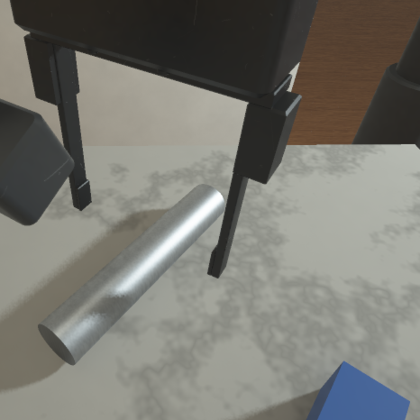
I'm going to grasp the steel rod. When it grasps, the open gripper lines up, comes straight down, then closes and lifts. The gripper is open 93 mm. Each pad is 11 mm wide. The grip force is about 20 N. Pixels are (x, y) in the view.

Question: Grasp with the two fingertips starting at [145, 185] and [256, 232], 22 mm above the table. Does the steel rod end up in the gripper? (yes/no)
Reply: no
